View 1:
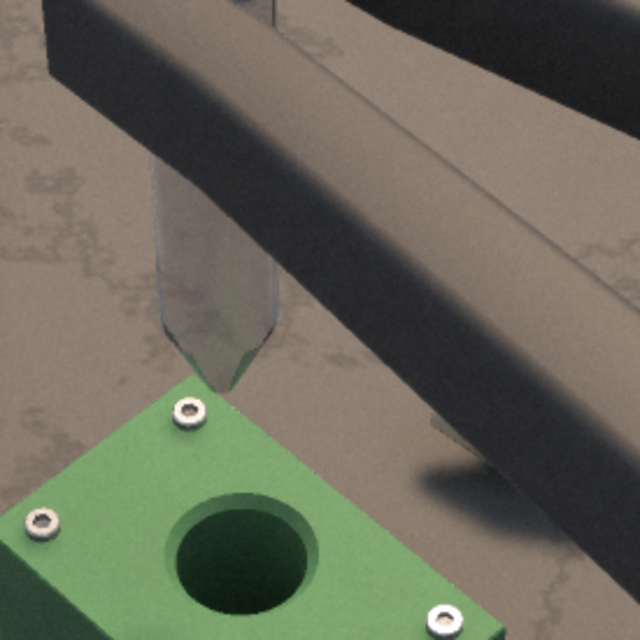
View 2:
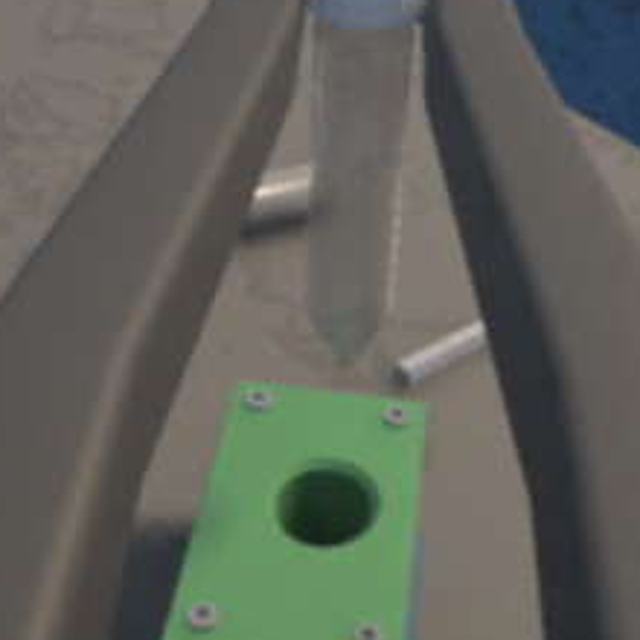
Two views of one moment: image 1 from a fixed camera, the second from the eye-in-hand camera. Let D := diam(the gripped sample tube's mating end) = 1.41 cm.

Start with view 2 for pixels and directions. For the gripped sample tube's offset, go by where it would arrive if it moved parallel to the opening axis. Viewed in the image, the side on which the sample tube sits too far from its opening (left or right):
Right
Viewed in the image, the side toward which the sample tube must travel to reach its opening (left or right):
Left
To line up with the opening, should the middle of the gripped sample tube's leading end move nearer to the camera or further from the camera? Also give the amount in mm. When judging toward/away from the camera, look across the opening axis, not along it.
5 mm nearer
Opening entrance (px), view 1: (241, 554)
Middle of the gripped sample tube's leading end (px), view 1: (221, 382)
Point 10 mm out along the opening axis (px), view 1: (240, 506)
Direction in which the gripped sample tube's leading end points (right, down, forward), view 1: [0.06, 0.52, 0.85]
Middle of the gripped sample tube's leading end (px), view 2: (344, 360)
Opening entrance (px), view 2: (323, 501)
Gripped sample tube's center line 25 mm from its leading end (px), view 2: (351, 241)
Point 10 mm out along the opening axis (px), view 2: (325, 460)
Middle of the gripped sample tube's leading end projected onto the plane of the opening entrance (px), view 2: (337, 481)
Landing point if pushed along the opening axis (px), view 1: (225, 525)
